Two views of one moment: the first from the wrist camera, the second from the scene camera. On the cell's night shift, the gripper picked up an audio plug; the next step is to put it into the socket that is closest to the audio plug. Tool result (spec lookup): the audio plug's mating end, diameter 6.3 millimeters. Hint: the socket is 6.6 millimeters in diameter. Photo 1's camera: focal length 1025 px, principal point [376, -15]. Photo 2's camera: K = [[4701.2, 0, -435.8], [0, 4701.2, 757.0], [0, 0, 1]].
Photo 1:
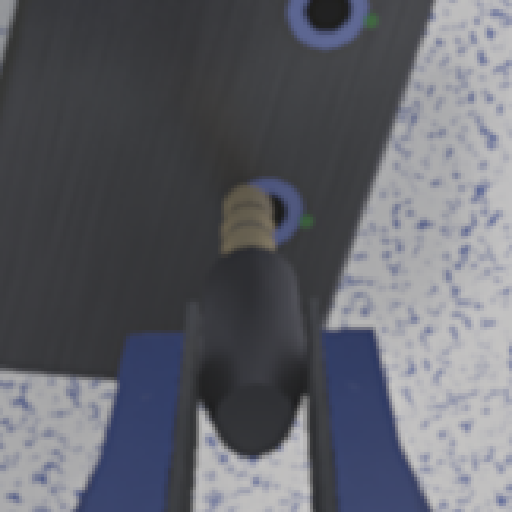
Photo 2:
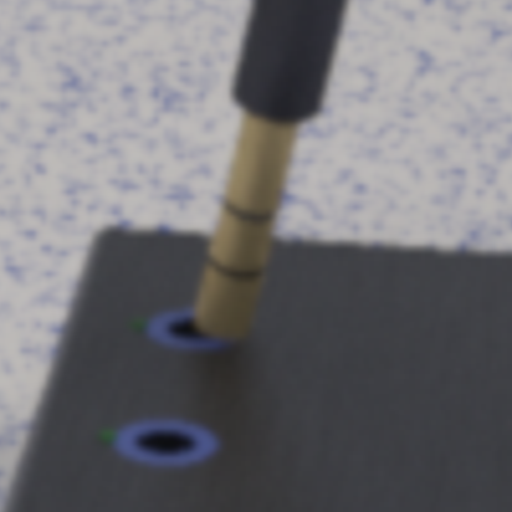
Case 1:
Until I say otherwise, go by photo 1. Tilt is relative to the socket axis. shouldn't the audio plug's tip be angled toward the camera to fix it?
yes
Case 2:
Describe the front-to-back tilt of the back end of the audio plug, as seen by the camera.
Leaning toward the camera
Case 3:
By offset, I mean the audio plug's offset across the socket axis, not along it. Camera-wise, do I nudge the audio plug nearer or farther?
farther
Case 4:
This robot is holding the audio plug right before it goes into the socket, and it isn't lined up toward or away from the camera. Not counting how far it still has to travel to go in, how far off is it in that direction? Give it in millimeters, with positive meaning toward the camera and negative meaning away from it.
+2.4 mm
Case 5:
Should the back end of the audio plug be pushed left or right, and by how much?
Right, 4°
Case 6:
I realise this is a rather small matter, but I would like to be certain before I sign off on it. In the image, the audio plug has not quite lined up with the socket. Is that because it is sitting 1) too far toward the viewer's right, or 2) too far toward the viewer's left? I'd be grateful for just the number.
2
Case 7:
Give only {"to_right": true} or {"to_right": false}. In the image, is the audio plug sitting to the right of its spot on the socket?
{"to_right": false}
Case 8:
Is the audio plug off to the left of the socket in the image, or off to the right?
It's off to the left.
